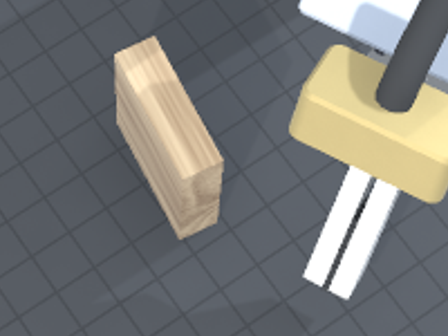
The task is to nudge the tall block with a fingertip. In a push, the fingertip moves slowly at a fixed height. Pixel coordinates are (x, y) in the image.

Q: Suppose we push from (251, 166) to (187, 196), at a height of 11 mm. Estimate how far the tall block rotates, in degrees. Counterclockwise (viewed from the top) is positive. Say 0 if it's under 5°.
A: -32
